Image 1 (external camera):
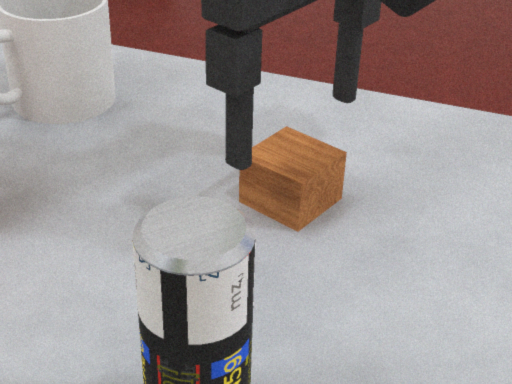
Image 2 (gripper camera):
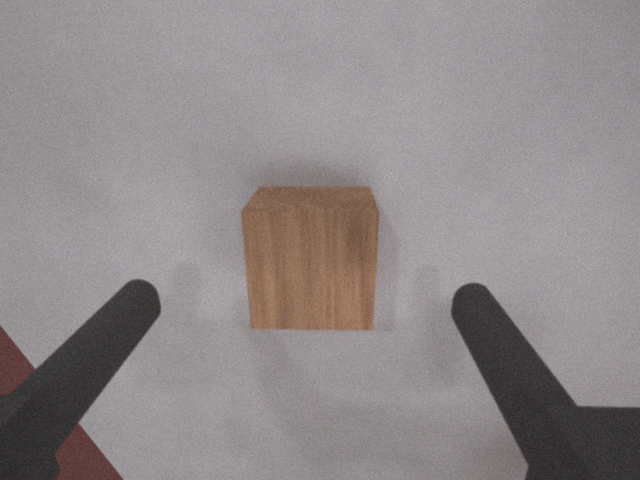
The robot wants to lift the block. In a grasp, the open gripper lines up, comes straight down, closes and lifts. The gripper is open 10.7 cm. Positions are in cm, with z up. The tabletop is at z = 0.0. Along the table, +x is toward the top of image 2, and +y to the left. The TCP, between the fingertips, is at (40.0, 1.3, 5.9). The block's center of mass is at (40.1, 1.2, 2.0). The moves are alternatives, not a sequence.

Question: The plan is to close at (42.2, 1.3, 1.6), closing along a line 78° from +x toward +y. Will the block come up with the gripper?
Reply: Yes

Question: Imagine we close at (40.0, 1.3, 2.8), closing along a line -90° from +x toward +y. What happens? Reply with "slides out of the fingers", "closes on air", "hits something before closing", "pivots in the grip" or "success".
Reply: success

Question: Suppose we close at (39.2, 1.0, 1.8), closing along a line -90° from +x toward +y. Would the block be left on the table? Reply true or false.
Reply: false

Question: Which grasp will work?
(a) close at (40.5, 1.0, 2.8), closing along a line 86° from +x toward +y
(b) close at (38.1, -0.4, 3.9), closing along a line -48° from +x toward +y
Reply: (a)

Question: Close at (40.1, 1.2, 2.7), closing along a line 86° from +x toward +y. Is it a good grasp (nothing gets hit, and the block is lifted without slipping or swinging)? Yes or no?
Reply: Yes

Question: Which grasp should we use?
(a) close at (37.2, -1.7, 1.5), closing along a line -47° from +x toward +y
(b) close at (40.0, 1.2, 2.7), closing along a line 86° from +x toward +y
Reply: (b)
